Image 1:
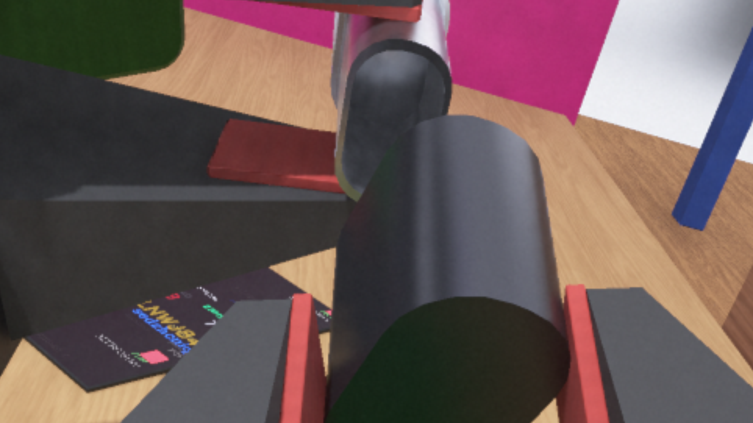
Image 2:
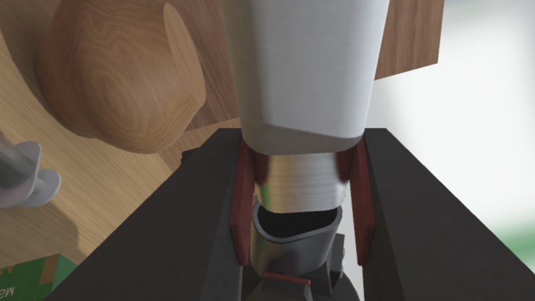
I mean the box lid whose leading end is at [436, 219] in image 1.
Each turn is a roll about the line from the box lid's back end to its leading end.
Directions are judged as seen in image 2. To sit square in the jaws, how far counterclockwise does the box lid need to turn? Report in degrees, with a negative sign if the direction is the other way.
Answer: -29.8
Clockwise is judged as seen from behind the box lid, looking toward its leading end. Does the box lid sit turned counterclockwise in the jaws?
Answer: No
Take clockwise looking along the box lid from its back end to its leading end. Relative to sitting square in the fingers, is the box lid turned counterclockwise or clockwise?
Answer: Clockwise
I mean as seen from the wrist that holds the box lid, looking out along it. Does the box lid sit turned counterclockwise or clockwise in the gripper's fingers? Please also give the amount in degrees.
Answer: 29.8° clockwise
